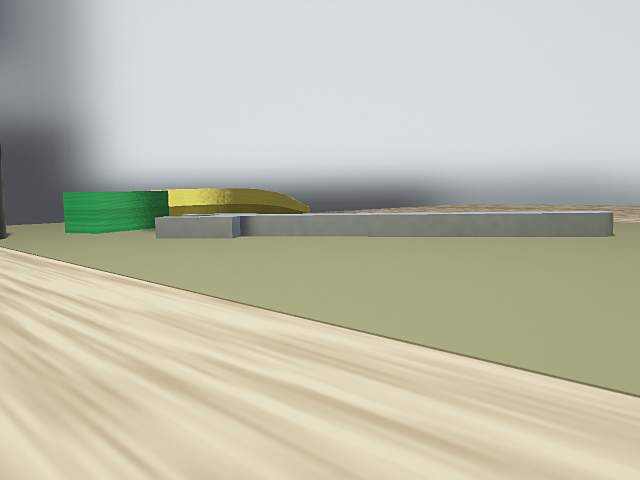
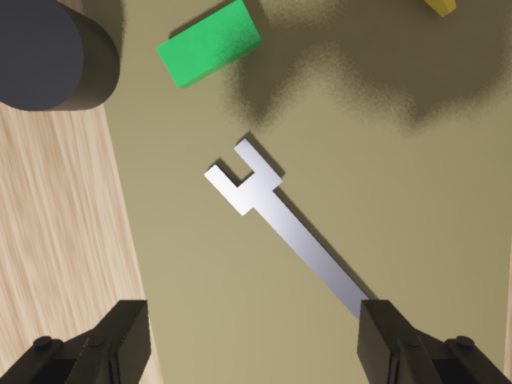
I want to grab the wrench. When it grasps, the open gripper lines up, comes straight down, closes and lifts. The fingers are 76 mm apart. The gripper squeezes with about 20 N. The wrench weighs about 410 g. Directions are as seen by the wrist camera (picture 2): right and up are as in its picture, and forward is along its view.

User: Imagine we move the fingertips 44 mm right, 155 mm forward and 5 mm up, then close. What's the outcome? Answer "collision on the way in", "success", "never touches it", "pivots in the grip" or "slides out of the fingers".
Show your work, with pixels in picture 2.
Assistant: Open fingertips: [263, 246] and [357, 246]
Their height above the table: 5 mm
Way in: clear.
The fingers overlap it by 6 mm from their tips.
Width at the pads: 43 mm
Once gripped, the pads press on it head-on.
Weight: about 410 g
Center of mass: [309, 249], 2 mm horizontally from the middle of where it's gripped
The pads can hold that.
Answer: success

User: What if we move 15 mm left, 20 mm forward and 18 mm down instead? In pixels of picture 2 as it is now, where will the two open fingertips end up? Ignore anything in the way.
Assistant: [127, 352] and [308, 352]
